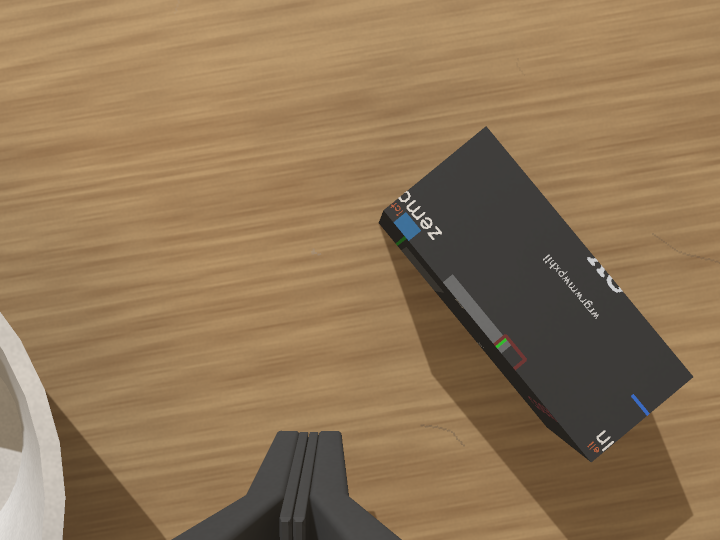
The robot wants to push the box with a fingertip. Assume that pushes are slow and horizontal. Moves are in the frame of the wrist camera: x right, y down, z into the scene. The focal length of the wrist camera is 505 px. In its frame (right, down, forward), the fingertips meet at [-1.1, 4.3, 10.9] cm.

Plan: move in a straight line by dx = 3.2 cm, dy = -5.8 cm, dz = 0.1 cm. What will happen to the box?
It slides, and turns clockwise by about 35° (seen from above).
